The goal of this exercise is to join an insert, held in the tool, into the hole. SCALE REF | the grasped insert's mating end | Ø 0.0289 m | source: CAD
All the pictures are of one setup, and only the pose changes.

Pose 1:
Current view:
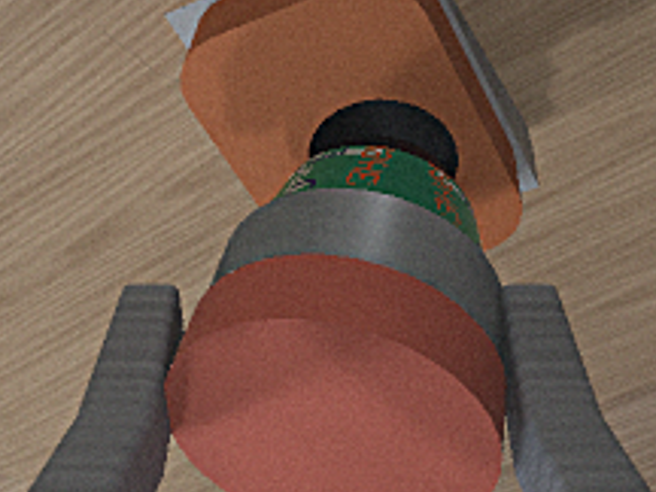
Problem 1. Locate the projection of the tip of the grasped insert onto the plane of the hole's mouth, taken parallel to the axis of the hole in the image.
(385,172)
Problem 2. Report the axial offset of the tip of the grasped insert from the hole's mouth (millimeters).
5.8 mm

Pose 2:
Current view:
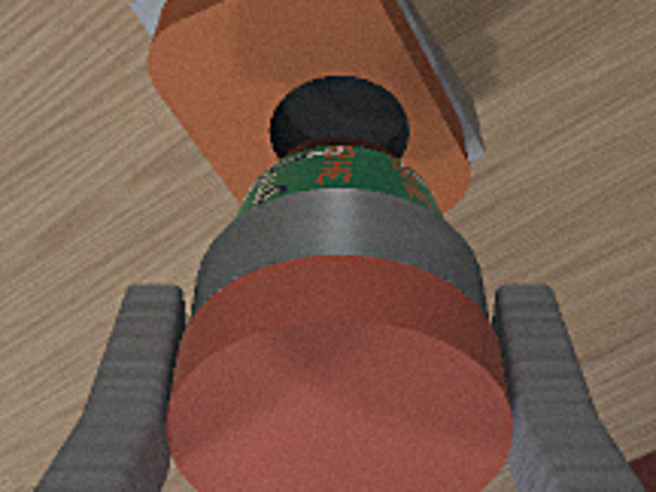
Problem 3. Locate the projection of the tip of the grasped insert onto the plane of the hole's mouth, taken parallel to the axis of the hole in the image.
(339,133)
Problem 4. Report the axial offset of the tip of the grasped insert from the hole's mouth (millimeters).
18.5 mm

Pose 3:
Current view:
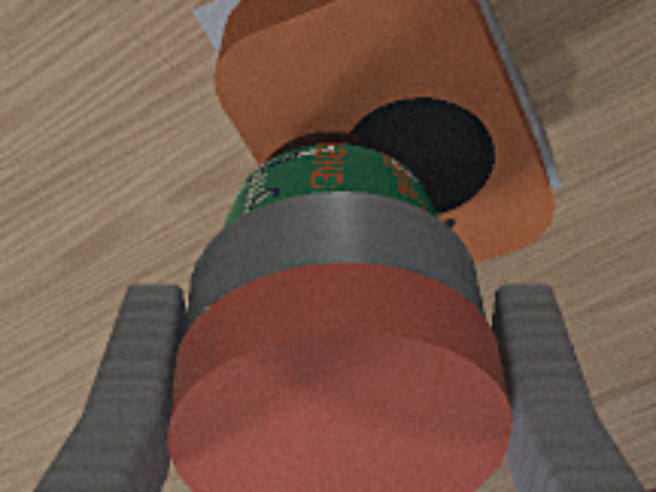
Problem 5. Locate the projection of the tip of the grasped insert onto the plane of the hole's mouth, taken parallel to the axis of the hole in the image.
(328,177)
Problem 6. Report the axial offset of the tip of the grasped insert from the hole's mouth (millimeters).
2.3 mm

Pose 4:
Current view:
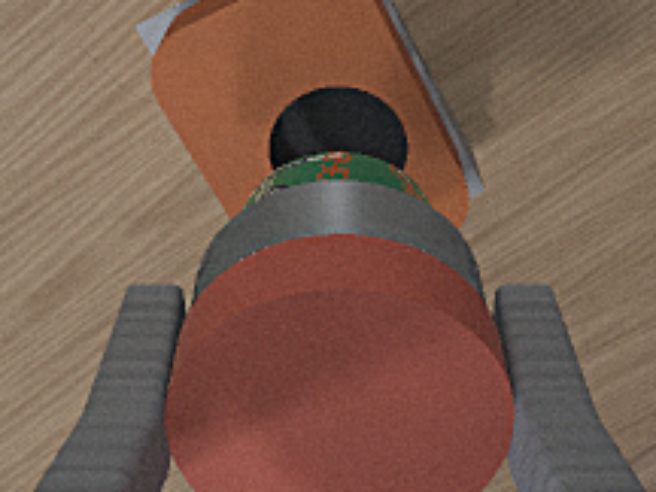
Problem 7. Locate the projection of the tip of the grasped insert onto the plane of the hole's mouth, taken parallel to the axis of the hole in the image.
(337,165)
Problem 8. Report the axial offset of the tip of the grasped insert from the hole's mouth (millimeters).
17.6 mm

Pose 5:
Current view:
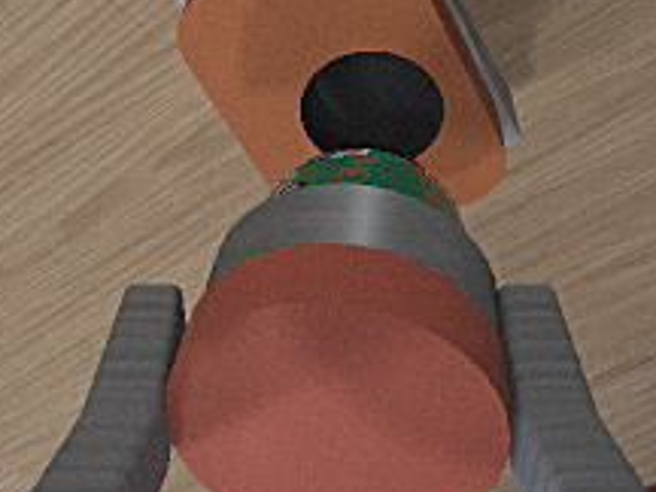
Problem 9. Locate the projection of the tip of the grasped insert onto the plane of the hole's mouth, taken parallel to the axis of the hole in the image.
(368,148)
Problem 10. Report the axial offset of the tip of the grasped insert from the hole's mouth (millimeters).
16.6 mm

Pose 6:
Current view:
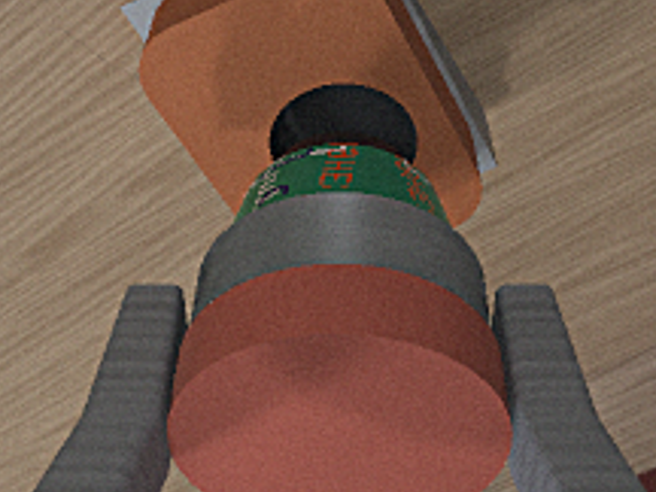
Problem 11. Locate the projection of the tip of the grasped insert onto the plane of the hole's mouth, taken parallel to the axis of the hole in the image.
(342,158)
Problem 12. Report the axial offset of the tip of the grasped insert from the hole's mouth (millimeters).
8.1 mm

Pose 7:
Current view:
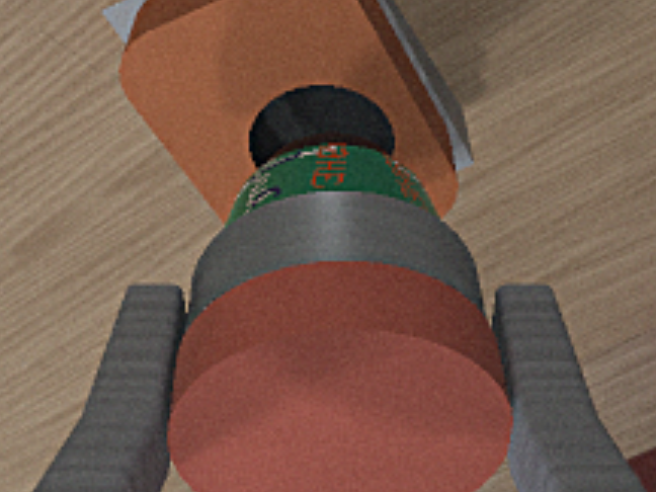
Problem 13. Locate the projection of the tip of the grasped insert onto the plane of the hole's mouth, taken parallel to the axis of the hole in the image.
(330,150)
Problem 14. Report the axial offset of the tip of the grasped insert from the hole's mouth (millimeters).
11.2 mm

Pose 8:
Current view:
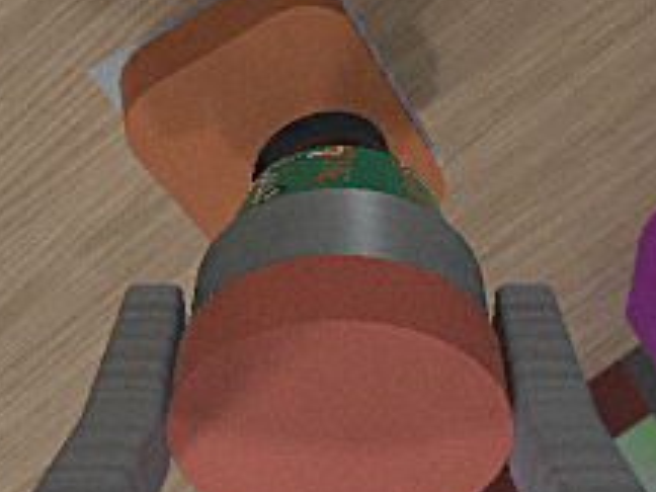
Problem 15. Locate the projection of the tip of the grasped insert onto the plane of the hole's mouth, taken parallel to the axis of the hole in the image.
(321,145)
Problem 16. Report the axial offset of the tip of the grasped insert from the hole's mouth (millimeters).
14.8 mm
